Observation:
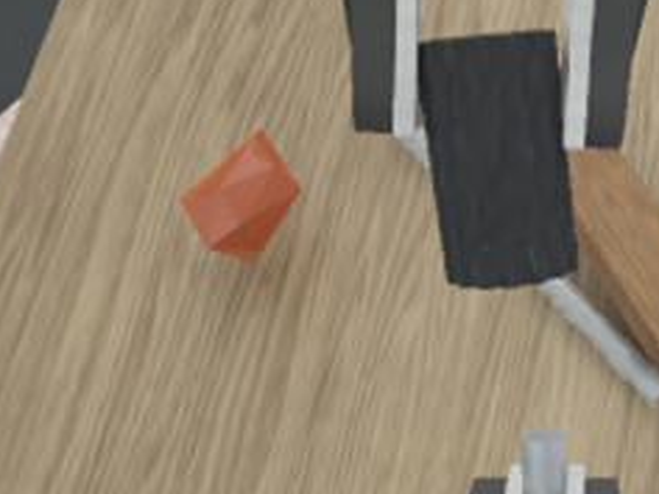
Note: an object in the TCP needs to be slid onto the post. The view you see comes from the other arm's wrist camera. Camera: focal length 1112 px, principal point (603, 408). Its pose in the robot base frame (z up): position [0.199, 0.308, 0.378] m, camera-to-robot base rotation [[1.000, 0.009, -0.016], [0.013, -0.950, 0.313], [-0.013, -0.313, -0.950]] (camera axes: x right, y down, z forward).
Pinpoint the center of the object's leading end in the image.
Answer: (512, 272)

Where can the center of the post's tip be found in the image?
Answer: (543, 434)

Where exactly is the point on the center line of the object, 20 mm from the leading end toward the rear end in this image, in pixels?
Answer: (488, 73)

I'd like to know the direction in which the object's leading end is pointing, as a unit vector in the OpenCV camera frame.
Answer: [0.09, 0.93, 0.35]

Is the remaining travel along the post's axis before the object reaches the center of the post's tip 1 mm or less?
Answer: no

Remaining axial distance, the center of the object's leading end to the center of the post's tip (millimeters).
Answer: 19 mm

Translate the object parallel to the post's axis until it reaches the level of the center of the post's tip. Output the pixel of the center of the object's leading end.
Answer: (517, 441)

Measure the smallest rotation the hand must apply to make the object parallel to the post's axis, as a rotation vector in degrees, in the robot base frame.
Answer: [-1, 3, -4]

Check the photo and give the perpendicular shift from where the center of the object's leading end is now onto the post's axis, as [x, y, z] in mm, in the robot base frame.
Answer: [2.8, 1.4, -1.7]

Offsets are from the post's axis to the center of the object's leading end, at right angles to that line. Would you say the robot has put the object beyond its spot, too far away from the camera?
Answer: No

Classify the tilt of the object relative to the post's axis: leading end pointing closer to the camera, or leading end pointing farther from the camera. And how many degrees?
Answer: 0°

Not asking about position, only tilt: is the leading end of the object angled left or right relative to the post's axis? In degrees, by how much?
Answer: right, 5°

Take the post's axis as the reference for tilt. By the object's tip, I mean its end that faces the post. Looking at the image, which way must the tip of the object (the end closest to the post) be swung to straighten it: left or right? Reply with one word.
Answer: left

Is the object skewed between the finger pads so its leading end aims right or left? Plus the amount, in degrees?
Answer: right, 10°
